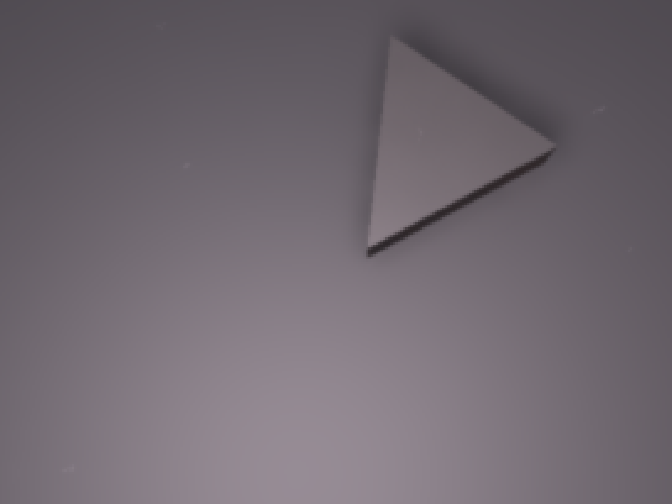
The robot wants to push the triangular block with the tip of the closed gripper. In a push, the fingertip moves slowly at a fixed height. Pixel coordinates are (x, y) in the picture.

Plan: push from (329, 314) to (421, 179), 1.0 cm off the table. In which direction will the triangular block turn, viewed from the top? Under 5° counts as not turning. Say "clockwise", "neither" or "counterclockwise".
neither
